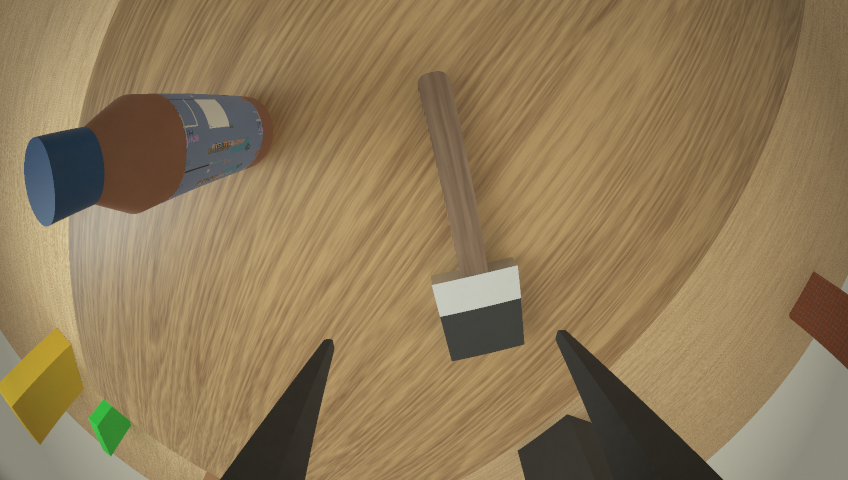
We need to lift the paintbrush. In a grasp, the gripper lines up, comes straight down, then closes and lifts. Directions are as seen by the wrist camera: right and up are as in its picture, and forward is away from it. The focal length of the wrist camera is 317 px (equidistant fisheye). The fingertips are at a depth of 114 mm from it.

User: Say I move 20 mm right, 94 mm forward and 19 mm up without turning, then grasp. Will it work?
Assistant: Yes

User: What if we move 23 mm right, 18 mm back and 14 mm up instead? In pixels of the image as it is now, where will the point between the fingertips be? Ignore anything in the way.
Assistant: [523, 316]

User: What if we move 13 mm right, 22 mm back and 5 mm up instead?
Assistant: [494, 349]

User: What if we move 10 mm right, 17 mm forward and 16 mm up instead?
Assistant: [470, 292]

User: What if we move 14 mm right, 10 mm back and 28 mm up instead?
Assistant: [491, 272]

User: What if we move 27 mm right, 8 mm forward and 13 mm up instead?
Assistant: [514, 304]

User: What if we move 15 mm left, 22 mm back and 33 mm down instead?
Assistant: [406, 448]

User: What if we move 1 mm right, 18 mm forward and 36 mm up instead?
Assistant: [447, 246]

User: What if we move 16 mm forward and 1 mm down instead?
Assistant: [445, 333]
